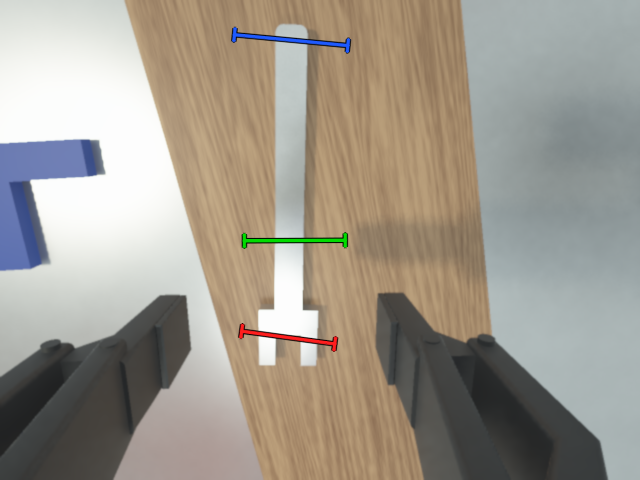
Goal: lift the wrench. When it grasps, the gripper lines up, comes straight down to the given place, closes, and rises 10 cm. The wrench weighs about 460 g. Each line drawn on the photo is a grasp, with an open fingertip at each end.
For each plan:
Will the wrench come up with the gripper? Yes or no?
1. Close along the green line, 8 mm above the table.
Yes
